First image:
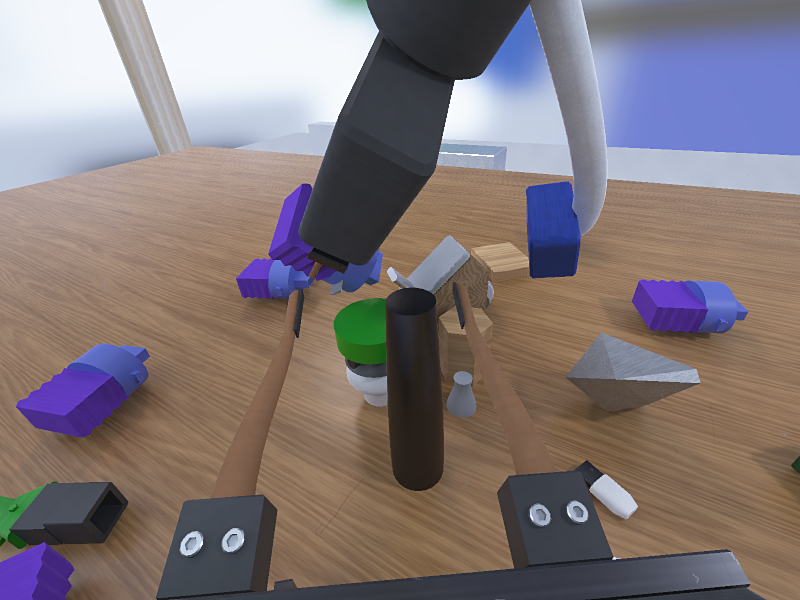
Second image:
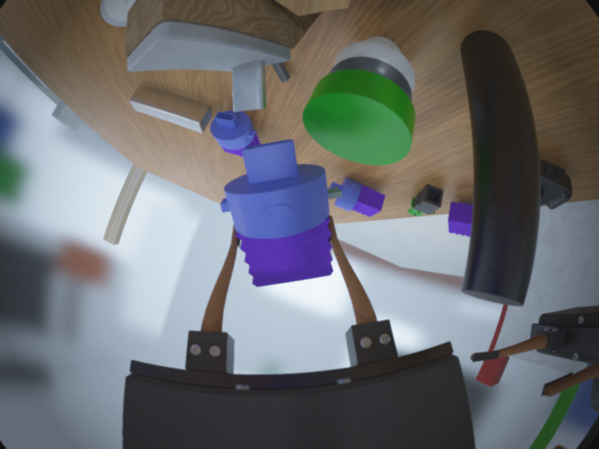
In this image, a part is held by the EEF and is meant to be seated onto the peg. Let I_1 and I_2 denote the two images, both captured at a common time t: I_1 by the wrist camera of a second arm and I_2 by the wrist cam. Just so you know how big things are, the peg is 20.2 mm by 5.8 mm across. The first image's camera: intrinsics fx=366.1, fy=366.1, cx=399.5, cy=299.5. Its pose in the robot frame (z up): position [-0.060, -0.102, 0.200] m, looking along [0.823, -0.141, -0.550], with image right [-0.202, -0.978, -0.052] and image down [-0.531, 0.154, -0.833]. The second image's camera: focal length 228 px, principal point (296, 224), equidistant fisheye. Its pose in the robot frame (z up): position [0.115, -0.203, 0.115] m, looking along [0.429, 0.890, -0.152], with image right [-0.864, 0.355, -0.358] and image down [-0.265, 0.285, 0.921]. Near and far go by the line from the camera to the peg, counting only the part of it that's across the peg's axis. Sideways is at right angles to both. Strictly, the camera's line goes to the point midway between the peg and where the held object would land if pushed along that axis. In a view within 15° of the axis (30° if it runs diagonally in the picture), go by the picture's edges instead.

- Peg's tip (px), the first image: (391, 274)
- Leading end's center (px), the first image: (376, 269)
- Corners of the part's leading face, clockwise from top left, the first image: (374, 258), (383, 253), (379, 282), (370, 285)
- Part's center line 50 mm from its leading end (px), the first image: (320, 238)
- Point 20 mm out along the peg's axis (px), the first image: (373, 260)
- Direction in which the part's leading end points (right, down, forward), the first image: [0.71, 0.37, 0.60]
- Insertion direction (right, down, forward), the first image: [0.68, 0.49, 0.55]
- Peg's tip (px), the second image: (249, 110)
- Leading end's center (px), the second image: (267, 144)
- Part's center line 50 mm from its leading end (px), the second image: (285, 233)
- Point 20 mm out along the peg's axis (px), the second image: (251, 149)
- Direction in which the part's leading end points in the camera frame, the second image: [-0.15, -0.87, -0.47]
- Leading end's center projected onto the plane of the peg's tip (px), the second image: (266, 108)
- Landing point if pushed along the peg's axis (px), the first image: (392, 281)
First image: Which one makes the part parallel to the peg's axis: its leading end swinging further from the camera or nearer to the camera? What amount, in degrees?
Nearer, 4.2°
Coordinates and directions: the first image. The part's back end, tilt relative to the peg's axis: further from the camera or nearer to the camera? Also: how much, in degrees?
Nearer, 4.2°
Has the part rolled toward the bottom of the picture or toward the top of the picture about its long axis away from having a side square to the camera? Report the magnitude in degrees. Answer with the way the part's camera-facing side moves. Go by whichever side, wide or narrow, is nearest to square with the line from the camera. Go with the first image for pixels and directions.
Up, 35.6°
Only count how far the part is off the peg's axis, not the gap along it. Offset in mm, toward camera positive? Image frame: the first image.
7.9 mm
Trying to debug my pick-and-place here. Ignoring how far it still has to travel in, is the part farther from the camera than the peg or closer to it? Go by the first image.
Closer
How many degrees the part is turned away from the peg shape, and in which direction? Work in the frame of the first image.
37.8° clockwise
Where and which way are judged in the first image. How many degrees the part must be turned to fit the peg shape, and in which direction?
37.8° counterclockwise
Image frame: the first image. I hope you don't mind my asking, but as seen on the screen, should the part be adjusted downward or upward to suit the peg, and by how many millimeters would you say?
Upward, 4.2 mm
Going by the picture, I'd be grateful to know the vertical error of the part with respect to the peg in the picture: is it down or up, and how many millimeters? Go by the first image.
Down, 4.2 mm
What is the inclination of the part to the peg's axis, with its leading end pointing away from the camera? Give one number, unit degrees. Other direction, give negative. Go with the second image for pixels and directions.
-0.2
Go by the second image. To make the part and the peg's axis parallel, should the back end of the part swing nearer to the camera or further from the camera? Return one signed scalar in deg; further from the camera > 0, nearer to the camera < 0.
-0.2
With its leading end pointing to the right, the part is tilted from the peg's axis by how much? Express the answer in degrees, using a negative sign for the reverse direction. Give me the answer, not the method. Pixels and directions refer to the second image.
-7.6
